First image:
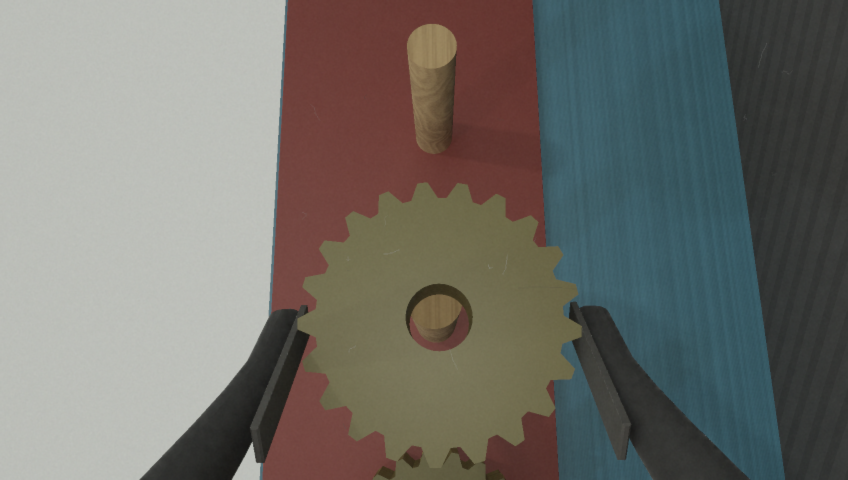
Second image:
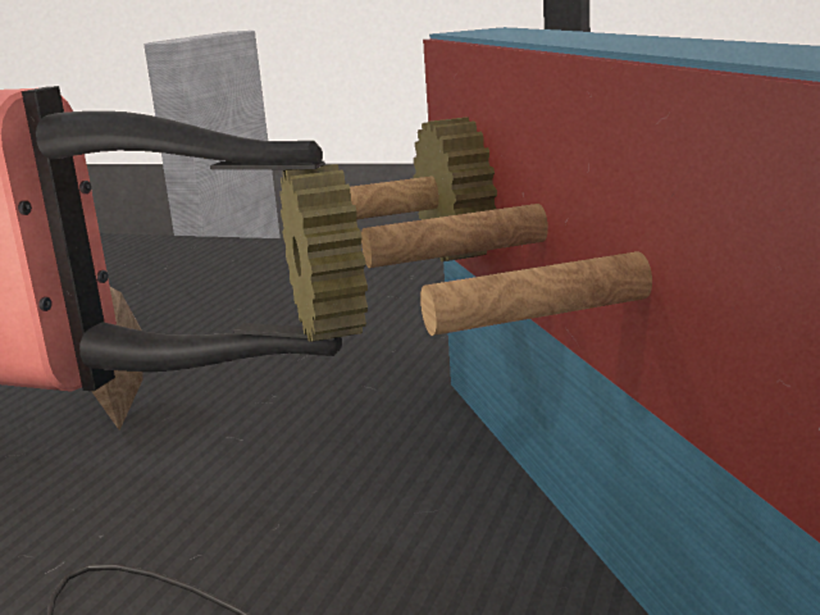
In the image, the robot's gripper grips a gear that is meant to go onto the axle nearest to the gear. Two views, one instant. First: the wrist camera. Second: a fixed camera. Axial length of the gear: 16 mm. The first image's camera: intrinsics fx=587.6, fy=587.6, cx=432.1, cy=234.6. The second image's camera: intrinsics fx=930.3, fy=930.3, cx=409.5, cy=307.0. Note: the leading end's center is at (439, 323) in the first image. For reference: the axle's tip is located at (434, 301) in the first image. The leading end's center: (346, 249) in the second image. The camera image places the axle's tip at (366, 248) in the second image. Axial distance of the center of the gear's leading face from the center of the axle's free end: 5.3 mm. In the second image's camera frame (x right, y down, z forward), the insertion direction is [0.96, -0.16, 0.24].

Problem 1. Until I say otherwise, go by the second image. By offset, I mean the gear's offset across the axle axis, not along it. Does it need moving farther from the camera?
No.
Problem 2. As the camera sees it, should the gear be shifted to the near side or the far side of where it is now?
the near side
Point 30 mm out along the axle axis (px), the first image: (433, 280)
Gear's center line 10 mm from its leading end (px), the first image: (439, 319)
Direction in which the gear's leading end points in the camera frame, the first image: [0.01, 0.23, 0.97]
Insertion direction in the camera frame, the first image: [0.01, 0.23, 0.97]
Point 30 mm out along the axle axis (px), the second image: (271, 262)
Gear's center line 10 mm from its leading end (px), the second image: (315, 253)
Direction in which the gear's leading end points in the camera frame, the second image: [0.96, -0.16, 0.24]
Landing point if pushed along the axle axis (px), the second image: (362, 247)
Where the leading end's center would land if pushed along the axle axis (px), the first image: (439, 325)
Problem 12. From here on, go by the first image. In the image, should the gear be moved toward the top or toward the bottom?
Top
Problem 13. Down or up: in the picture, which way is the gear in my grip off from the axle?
down
